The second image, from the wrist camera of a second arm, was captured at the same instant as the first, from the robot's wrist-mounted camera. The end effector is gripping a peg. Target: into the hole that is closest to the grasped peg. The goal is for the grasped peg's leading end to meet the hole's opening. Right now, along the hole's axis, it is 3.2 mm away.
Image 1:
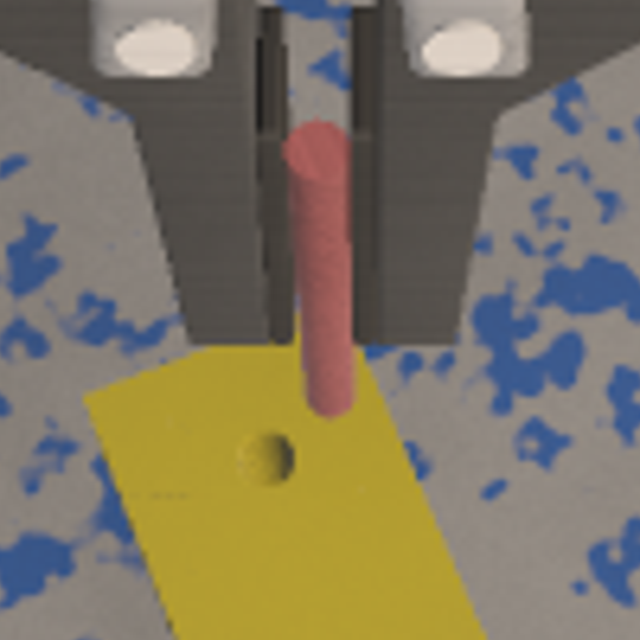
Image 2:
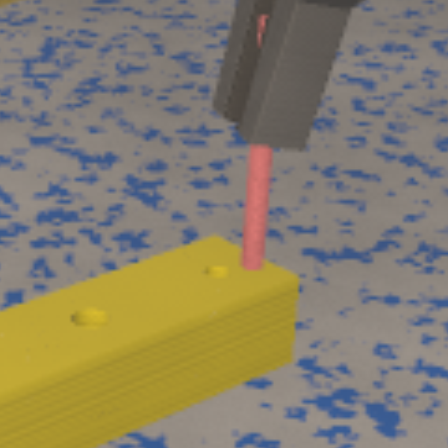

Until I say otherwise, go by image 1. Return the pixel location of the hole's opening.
[265, 459]
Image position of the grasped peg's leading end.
[330, 393]
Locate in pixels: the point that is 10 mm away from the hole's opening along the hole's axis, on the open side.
[260, 421]
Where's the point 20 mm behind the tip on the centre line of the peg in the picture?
[325, 305]
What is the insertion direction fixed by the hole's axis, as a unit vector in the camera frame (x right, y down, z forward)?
[0.00, 0.35, 0.94]
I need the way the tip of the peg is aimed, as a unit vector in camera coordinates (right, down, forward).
[0.00, 0.35, 0.94]
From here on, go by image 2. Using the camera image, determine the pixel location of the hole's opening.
[217, 271]
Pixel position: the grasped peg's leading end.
[252, 265]
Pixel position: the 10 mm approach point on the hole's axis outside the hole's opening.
[220, 222]
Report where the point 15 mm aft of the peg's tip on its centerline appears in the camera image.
[257, 190]
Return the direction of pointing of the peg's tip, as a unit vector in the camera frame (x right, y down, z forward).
[-0.09, 0.86, 0.51]
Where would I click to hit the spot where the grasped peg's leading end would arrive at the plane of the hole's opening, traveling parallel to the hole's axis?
[250, 280]
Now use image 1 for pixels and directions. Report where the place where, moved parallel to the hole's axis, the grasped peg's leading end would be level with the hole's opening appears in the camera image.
[330, 406]
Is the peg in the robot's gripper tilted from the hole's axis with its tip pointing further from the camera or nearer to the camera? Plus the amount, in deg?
0 degrees
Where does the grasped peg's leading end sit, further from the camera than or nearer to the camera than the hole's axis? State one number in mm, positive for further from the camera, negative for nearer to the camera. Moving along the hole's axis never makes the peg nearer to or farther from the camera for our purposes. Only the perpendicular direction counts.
4
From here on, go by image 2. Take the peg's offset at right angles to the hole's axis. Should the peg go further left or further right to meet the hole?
left
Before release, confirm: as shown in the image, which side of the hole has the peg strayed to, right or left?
Right
